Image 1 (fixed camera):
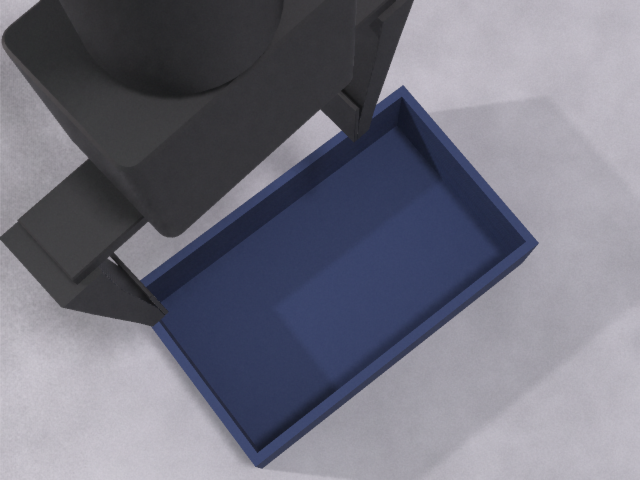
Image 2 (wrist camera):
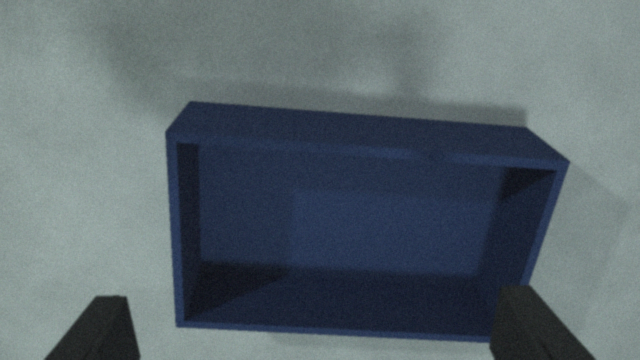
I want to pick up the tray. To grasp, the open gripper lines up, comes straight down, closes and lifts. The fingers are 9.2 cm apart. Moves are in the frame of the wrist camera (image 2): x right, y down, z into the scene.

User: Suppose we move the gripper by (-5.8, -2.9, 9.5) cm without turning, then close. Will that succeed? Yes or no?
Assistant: Yes
